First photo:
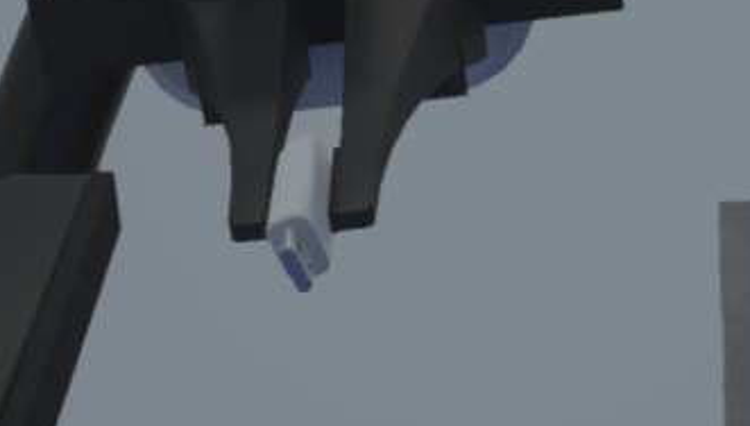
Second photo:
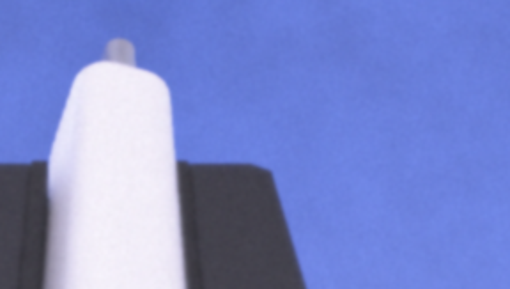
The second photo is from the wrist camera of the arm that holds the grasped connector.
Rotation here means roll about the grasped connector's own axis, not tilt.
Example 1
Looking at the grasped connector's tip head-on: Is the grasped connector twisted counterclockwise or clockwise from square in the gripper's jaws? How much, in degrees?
counterclockwise, 17°

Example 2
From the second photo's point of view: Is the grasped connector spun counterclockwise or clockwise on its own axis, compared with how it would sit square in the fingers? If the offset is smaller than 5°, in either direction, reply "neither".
clockwise

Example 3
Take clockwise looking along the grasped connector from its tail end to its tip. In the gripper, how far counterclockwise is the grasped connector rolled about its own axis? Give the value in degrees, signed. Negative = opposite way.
-17

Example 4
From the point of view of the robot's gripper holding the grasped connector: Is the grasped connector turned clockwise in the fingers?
yes

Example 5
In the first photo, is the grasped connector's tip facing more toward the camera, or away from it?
toward
